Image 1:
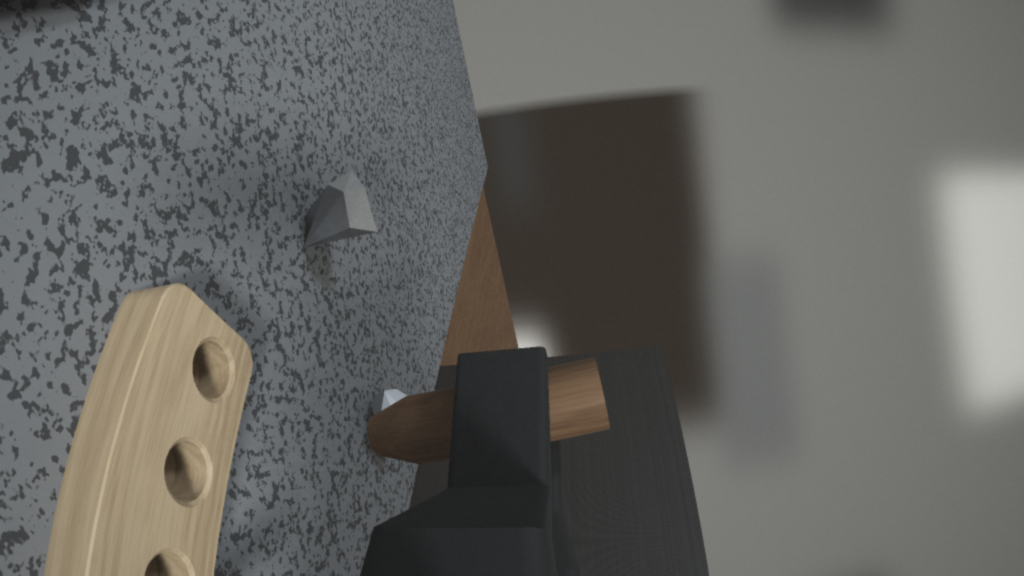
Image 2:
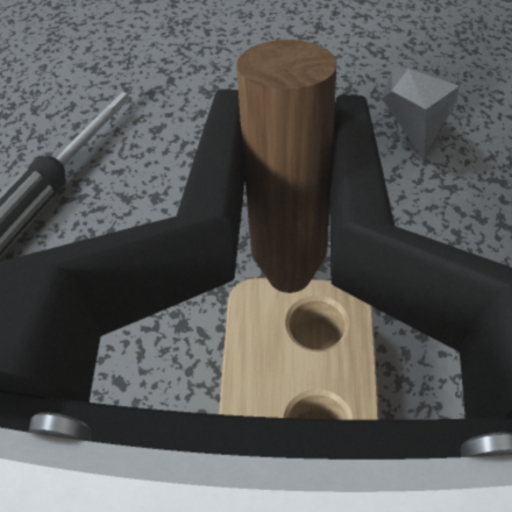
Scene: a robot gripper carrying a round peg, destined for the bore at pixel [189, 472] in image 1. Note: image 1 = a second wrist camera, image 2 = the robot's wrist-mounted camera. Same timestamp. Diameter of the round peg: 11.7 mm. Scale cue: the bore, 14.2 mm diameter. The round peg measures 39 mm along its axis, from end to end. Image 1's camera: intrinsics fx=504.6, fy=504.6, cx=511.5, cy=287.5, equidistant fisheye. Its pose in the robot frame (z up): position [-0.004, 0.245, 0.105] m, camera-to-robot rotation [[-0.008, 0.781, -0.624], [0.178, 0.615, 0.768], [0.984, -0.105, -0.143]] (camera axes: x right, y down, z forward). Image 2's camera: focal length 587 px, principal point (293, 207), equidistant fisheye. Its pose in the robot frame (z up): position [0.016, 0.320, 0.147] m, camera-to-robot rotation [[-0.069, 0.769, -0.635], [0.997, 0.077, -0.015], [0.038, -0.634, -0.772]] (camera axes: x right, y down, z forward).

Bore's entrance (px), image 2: (318, 421)
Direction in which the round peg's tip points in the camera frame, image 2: [0.01, 0.72, 0.69]
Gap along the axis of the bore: 51 mm
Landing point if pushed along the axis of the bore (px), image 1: (171, 429)
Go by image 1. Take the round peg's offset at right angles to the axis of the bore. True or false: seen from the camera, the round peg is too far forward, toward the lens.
True
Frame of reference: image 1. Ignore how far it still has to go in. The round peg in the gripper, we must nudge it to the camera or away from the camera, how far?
Away from the camera, 6 mm.
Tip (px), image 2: (289, 276)
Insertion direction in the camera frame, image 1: [-0.98, 0.11, 0.14]
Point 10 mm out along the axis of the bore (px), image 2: (321, 406)
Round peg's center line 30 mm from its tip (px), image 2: (287, 122)
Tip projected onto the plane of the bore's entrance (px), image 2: (282, 392)
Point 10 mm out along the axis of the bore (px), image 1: (220, 475)
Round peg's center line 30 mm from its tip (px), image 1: (548, 404)
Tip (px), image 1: (376, 435)
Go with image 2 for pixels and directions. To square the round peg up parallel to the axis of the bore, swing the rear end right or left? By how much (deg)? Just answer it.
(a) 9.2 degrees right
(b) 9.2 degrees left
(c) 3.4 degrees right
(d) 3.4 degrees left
c
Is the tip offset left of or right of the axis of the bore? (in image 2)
Left
